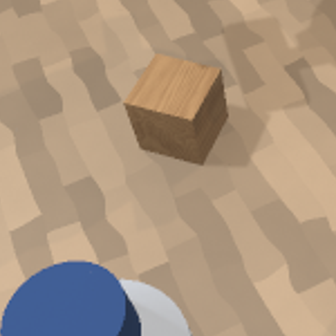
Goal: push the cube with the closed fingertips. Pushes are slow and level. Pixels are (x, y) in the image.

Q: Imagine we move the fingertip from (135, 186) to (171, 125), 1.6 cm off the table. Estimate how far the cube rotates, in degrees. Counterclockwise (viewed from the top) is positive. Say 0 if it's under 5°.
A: 0
